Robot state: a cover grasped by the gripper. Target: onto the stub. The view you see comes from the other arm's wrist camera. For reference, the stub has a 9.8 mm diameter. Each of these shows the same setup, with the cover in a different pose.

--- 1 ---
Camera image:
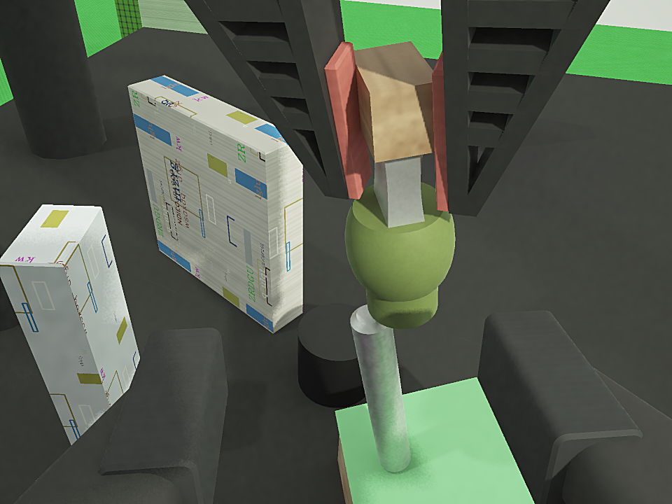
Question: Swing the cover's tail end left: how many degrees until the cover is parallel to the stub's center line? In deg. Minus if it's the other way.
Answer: +3
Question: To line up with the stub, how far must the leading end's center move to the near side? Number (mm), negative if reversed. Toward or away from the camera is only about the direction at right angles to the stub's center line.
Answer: -1.3
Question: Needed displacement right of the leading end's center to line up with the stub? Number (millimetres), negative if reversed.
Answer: -7.8
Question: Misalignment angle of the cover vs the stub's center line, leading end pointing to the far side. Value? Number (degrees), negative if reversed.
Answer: +1

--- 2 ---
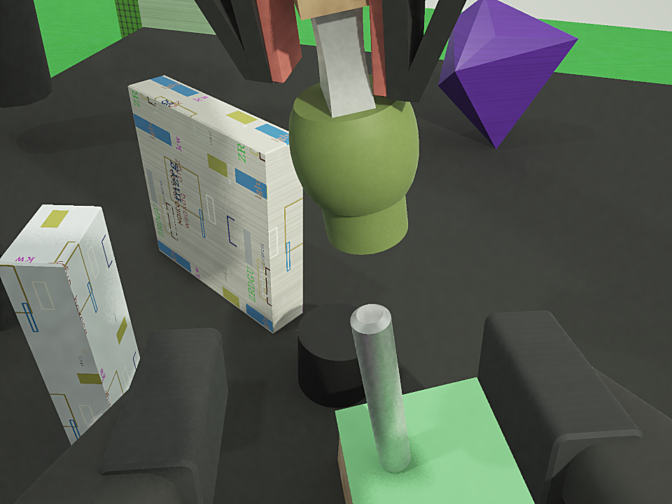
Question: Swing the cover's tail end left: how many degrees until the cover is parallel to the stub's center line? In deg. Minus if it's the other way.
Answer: 0
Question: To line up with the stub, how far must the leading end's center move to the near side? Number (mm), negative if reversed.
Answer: -4.9
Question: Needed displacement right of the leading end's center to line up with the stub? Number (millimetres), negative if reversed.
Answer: -2.5
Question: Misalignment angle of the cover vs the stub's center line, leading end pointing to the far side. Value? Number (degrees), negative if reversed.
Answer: 0

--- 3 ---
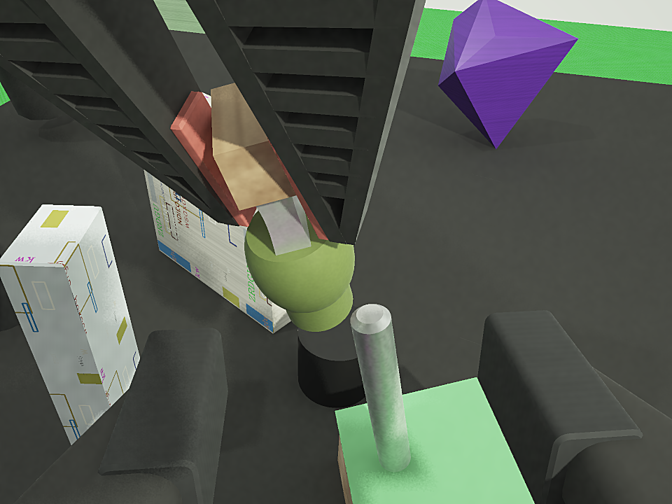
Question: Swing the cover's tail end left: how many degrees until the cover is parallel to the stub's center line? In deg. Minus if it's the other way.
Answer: -4
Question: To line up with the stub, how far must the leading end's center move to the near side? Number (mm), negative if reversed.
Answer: +4.0
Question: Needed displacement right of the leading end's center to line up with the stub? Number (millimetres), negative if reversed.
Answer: +11.0
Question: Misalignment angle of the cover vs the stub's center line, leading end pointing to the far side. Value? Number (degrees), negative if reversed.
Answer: +11
